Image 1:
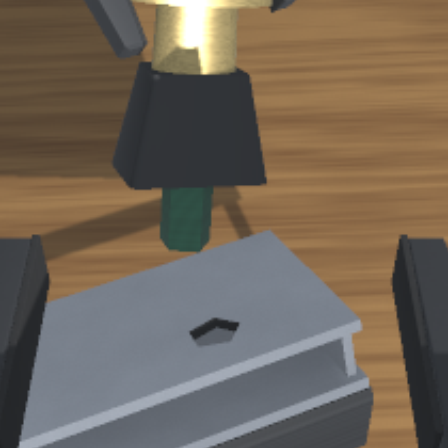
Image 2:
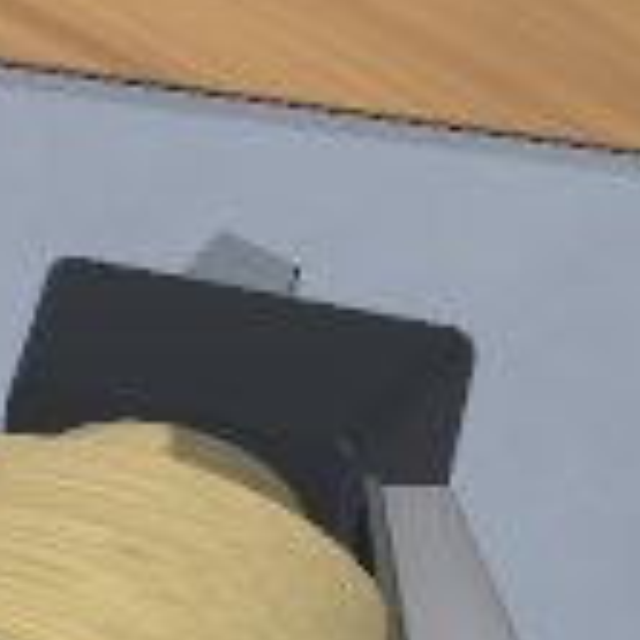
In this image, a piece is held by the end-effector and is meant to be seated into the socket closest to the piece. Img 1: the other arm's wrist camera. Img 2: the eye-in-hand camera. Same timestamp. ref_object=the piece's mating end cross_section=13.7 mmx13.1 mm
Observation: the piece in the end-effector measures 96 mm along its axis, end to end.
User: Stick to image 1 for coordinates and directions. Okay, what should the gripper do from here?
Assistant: Swing the piece's rear end 15° to the left and 3° nearer to the camera, pivoting on its tip. Shift the piece 2.5 mm to the right. Then push it straight in.
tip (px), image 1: (184, 243)
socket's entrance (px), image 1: (214, 332)
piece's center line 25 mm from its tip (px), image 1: (189, 155)
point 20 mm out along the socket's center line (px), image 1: (200, 272)
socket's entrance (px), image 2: (234, 301)
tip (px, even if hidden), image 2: (279, 377)
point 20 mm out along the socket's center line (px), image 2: (247, 343)
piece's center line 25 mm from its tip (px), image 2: (225, 441)
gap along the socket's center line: 29.8 mm
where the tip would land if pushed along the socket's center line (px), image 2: (255, 308)
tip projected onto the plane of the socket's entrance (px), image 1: (206, 333)

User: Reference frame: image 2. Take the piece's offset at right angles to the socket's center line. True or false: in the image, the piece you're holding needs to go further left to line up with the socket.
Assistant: True

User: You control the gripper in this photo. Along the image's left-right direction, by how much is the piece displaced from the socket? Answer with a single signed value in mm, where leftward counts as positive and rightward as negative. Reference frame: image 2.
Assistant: -2.3 mm
